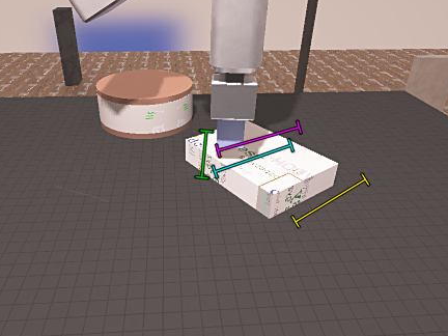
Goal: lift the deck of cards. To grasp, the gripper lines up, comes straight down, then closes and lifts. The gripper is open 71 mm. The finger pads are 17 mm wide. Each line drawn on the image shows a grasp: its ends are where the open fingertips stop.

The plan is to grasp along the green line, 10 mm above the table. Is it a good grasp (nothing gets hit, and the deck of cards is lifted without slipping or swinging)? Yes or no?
No
